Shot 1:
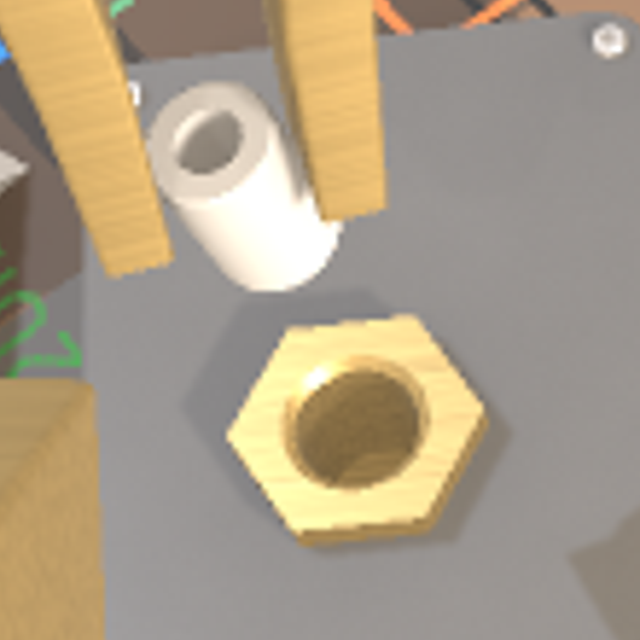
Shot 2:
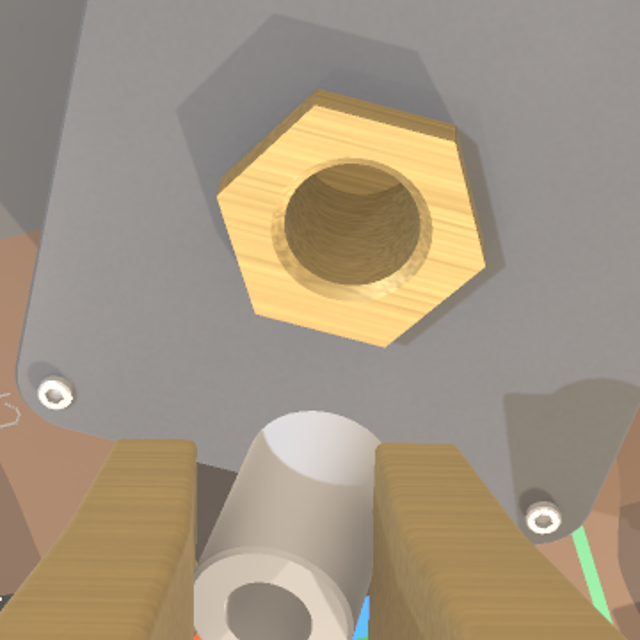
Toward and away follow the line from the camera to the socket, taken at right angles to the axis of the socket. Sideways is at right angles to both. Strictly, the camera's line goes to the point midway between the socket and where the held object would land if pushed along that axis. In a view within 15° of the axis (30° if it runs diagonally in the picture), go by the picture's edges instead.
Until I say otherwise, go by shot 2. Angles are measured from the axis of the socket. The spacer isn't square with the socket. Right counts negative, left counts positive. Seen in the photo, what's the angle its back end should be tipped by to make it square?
-9°

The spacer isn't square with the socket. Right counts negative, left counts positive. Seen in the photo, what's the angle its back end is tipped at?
9°
